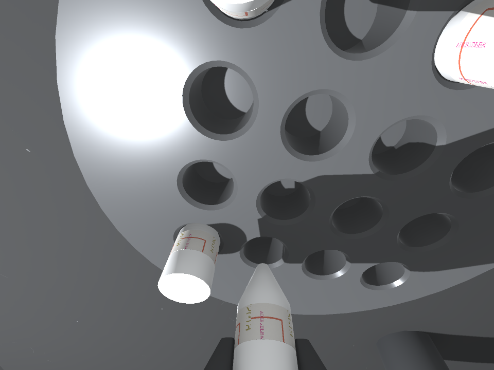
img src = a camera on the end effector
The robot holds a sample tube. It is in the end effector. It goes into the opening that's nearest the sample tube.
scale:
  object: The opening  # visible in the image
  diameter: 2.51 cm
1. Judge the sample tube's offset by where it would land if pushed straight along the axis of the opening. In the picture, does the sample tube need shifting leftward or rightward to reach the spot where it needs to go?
It needs shifting rightward.
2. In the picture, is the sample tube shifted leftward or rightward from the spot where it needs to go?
It's shifted leftward.
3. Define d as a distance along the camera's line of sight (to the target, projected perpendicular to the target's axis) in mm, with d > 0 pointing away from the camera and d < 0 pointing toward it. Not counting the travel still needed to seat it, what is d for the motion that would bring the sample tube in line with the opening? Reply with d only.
2
